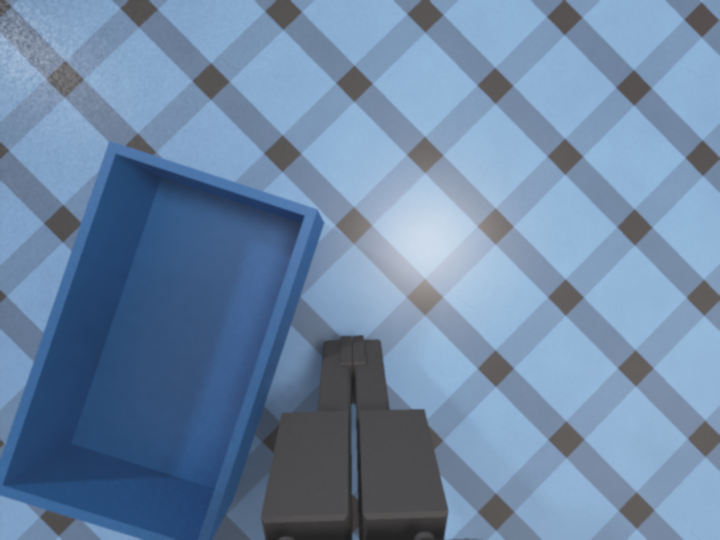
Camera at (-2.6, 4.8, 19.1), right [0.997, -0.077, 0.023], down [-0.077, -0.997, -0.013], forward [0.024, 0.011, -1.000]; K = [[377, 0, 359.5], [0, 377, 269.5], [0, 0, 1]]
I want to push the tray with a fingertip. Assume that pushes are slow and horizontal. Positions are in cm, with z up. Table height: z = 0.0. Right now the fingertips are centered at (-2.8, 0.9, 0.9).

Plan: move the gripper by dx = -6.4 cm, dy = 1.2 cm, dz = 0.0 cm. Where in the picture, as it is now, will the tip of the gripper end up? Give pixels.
(217, 340)

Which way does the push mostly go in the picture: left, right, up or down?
left

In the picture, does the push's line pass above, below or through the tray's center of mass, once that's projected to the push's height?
Through it

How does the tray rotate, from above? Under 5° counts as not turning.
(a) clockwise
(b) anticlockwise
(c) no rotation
c

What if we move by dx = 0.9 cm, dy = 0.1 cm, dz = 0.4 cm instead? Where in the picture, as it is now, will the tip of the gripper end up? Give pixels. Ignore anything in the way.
(370, 354)
